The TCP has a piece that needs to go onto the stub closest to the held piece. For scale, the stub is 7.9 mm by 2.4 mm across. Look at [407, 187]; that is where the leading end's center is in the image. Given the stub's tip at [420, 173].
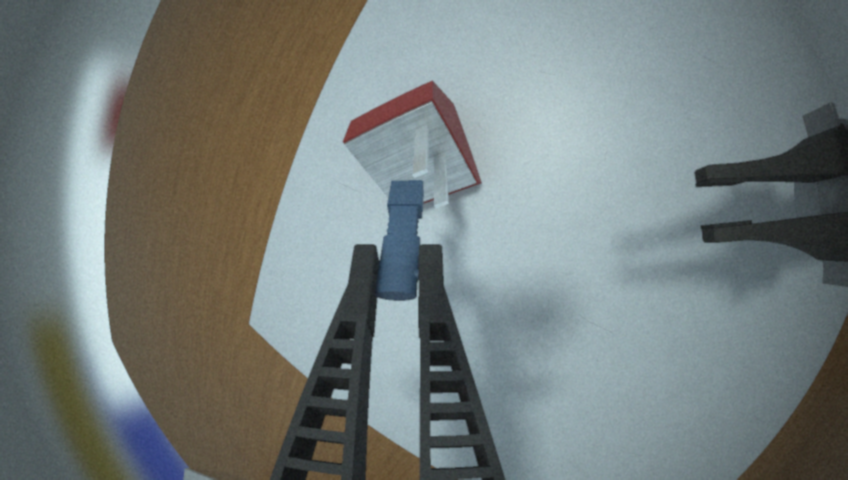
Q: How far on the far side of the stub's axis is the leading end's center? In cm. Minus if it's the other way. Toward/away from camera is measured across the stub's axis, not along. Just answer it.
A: 0.00
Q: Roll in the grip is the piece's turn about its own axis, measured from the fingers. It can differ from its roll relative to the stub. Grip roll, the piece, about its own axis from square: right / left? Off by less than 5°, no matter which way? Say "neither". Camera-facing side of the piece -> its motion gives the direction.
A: neither
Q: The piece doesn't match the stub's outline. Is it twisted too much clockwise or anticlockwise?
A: clockwise
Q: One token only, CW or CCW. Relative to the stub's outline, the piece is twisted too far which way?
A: CW
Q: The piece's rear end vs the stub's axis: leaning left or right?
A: left
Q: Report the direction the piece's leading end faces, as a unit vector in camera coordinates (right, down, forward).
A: [0.05, -0.79, 0.62]
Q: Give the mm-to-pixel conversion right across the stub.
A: 2.1
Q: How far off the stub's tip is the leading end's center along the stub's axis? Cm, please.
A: 1.07 cm
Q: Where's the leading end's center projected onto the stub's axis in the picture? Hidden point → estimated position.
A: [419, 187]
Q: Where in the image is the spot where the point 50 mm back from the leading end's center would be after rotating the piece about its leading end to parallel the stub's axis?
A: [400, 281]
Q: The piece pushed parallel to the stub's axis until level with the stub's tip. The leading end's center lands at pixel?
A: [409, 172]
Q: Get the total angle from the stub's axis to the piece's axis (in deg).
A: 2°
